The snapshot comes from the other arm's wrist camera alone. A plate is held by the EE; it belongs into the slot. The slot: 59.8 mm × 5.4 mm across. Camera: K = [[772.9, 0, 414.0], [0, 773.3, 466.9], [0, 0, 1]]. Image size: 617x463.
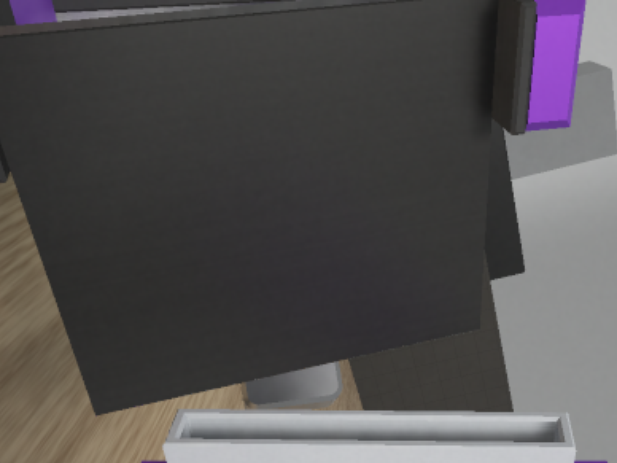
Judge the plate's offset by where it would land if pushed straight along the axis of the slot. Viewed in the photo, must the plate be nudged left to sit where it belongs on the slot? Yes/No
No
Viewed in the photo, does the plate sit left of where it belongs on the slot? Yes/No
Yes
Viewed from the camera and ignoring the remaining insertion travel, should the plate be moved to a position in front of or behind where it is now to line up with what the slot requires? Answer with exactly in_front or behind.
in_front
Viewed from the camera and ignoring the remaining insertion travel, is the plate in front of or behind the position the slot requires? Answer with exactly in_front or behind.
behind
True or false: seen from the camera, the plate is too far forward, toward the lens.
False
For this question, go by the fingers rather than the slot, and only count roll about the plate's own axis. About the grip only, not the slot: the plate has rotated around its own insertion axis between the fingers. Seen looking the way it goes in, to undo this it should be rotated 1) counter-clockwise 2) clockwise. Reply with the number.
2
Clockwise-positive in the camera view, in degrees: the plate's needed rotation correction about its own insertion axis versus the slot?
23°
